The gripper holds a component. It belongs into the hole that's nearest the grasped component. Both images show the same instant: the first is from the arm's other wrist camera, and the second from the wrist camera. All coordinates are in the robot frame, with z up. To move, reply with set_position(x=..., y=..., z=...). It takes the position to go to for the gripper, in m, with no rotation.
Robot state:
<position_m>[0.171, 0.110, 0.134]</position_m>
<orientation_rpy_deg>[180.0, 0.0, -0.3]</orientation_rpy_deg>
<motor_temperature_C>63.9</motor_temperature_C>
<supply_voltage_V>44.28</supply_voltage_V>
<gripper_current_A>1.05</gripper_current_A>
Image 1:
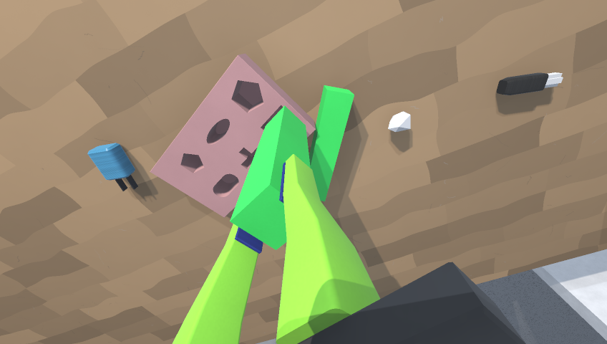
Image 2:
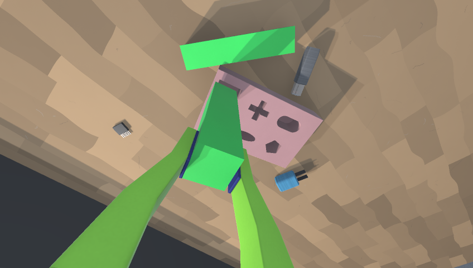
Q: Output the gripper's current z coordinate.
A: 0.134
